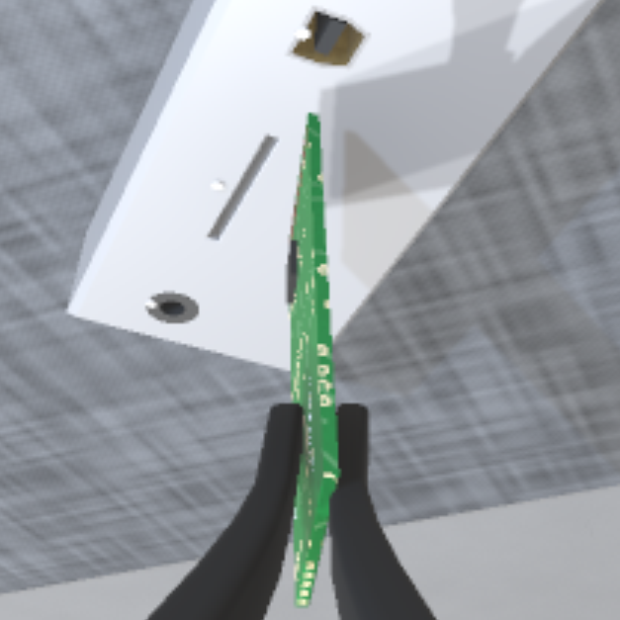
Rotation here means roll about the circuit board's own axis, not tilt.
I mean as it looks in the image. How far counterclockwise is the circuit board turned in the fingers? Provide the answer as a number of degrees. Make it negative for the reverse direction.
-8.9
